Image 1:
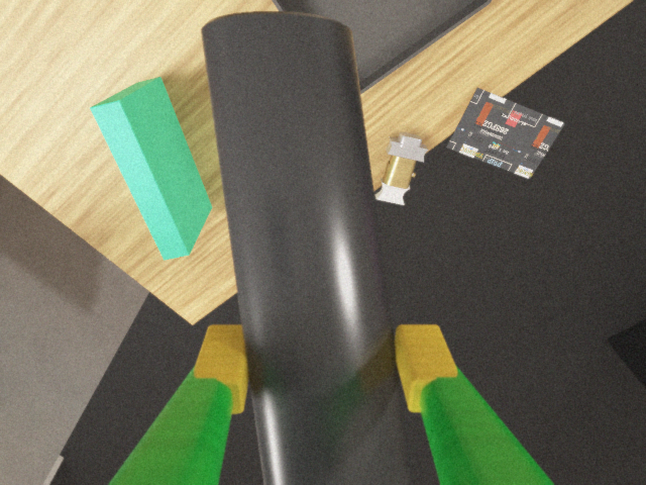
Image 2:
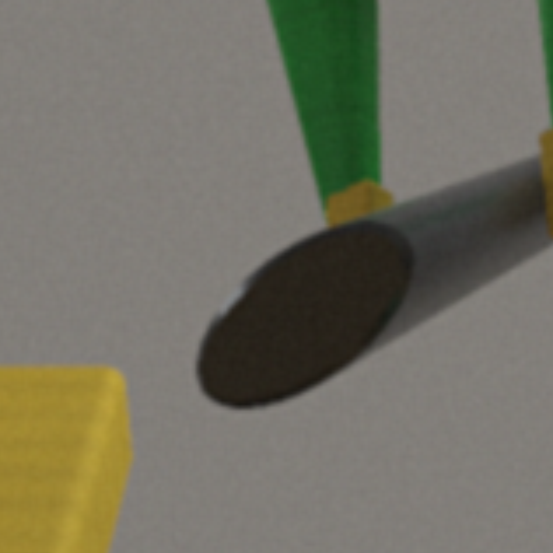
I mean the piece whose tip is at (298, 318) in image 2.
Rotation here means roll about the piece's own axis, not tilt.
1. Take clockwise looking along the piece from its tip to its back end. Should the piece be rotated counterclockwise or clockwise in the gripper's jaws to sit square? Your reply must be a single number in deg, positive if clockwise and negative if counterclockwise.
20
